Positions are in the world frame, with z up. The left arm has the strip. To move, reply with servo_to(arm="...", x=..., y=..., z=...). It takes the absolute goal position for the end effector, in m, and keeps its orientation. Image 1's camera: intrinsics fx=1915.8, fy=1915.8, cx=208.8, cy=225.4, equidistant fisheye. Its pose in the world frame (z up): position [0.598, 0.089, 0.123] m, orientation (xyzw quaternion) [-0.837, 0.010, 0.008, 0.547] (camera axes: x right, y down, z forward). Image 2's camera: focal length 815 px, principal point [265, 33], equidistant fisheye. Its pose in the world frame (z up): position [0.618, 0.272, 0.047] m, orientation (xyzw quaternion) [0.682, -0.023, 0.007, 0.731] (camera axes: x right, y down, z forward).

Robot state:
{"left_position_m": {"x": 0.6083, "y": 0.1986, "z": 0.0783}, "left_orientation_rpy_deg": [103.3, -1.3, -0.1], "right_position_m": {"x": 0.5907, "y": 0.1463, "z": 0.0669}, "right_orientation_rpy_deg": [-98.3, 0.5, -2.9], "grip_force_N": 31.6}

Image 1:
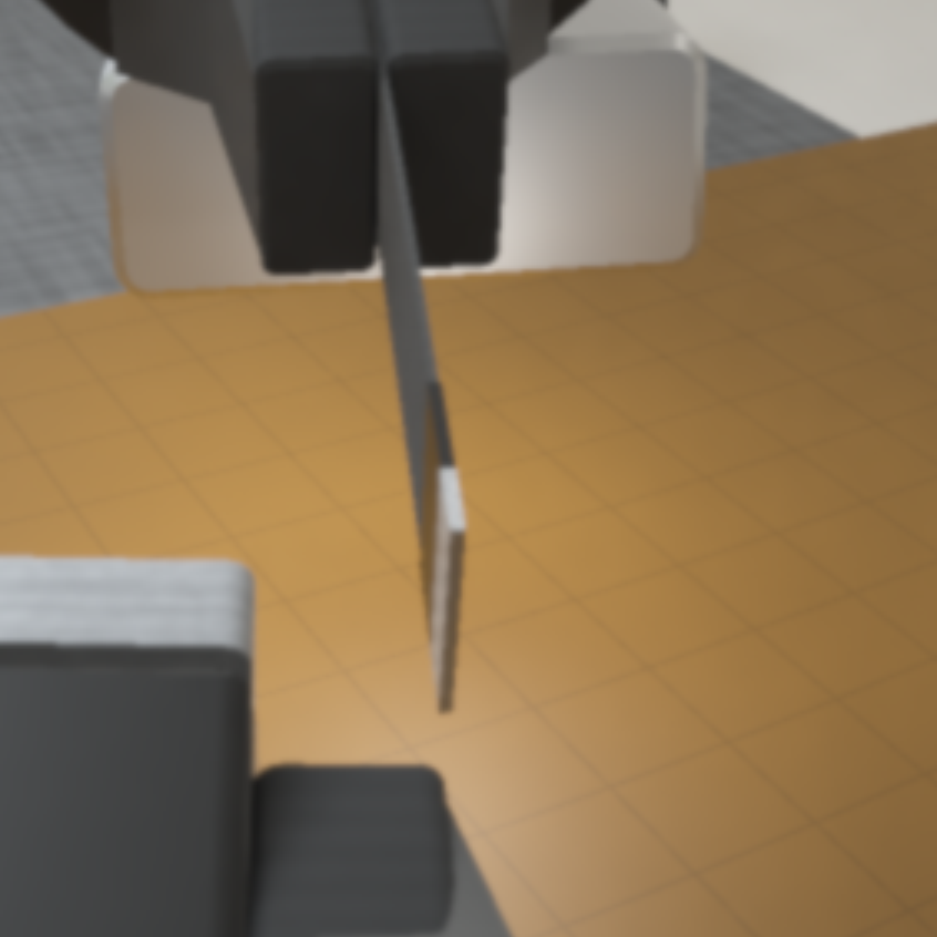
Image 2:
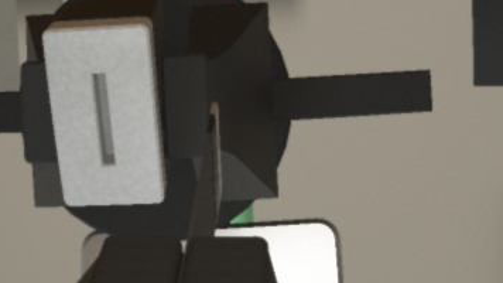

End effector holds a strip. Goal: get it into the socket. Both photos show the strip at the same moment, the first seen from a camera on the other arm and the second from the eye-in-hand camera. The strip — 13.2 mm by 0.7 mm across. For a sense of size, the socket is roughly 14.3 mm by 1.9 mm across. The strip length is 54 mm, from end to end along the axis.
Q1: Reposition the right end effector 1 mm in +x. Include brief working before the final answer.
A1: Now at {"x": 0.5907, "y": 0.1463, "z": 0.0669}
Move by {"x": 0.0010, "y": 0.0000, "z": 0.0000}
x: 0.5907 + 0.0010 = 0.5917
y: 0.1463 + 0.0000 = 0.1463
z: 0.0669 + 0.0000 = 0.0669
=> servo_to(arm="right", x=0.5917, y=0.1463, z=0.0669)
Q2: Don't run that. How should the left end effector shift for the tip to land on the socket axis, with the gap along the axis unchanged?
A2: servo_to(arm="left", x=0.5915, y=0.1998, z=0.0766)
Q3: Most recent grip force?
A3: 31.6 N
